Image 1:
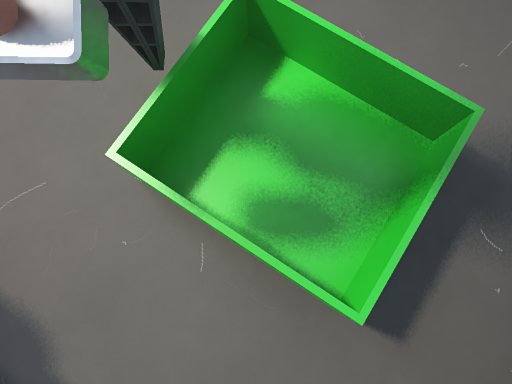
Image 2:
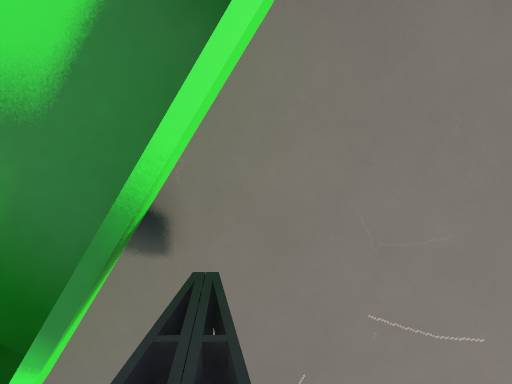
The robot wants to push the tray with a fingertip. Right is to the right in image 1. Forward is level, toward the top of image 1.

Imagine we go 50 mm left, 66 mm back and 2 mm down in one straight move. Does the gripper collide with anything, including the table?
No
